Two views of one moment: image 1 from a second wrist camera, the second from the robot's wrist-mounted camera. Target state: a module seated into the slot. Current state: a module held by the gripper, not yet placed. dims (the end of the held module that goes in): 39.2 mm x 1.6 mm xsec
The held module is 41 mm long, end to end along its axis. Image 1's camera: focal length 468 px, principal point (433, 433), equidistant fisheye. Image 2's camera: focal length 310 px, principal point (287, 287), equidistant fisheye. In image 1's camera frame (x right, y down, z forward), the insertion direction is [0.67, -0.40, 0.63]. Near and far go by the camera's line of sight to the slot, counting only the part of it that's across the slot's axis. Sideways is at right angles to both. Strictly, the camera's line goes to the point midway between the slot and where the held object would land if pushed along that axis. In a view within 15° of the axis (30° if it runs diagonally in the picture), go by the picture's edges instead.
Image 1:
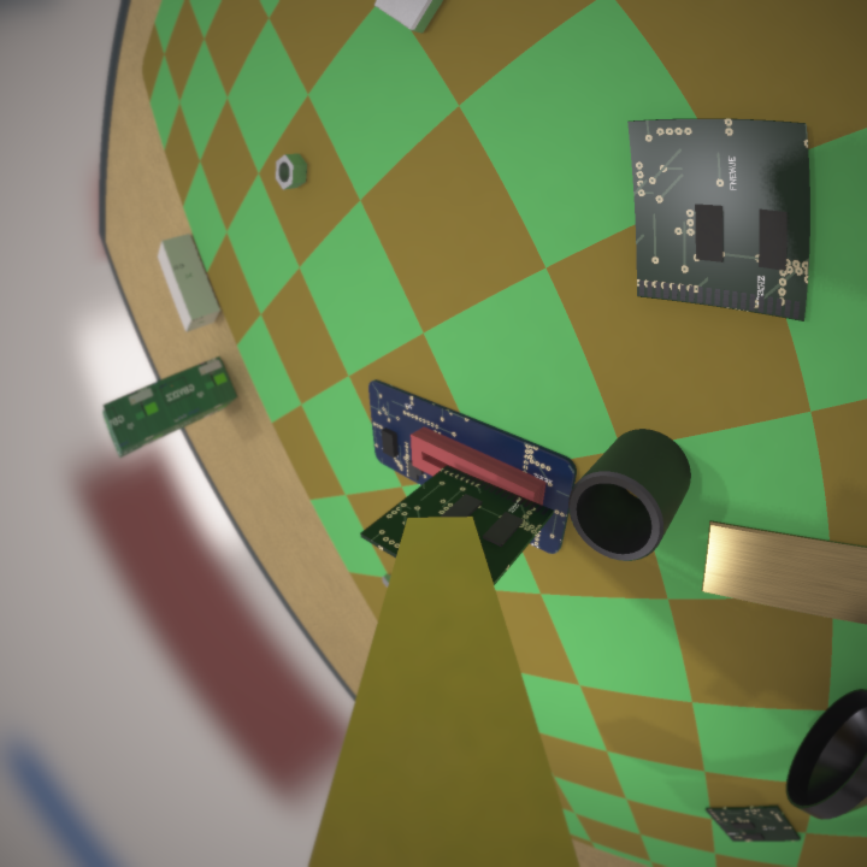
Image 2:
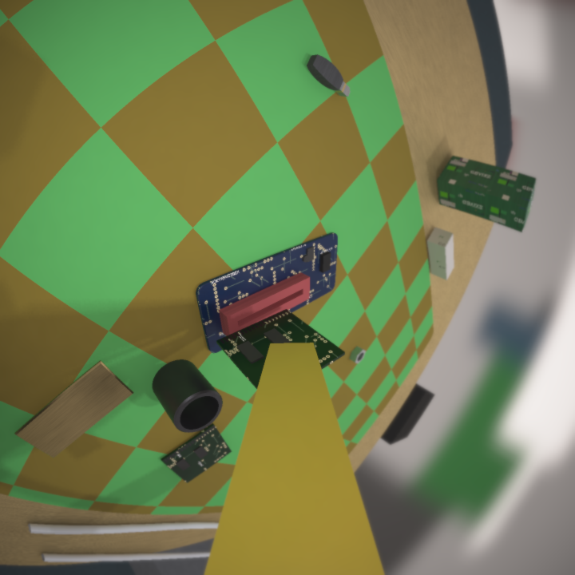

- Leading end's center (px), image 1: (497, 488)
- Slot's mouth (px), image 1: (466, 477)
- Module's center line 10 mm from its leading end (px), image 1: (480, 505)
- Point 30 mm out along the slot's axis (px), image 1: (403, 524)
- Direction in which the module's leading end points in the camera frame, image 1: [0.61, -0.43, 0.67]
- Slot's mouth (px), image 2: (272, 306)
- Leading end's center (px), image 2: (253, 325)
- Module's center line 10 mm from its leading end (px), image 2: (264, 336)
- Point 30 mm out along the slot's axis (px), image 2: (317, 336)
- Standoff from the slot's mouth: 1.5 mm
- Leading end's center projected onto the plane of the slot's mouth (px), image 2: (251, 323)
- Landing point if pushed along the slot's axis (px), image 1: (500, 485)
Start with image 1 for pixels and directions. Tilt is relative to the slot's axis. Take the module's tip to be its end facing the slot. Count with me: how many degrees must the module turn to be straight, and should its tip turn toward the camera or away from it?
2.3 degrees, toward the camera.
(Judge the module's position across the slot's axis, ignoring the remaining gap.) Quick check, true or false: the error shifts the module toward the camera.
True
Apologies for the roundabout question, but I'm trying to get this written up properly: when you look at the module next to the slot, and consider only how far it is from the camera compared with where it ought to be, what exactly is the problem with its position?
It's too close to the camera
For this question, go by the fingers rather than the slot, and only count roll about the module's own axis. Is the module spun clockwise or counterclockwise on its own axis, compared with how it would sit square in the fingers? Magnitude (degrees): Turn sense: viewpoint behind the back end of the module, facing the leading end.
0.0°
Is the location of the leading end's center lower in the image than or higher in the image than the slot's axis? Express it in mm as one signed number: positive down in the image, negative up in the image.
8.8
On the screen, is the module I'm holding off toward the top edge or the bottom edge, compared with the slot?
bottom
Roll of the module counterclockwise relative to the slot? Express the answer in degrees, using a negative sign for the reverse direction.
0.0
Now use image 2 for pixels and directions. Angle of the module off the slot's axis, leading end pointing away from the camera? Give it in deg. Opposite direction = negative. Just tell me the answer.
2.6
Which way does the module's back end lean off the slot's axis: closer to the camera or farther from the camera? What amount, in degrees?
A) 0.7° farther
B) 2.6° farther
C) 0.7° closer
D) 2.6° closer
D
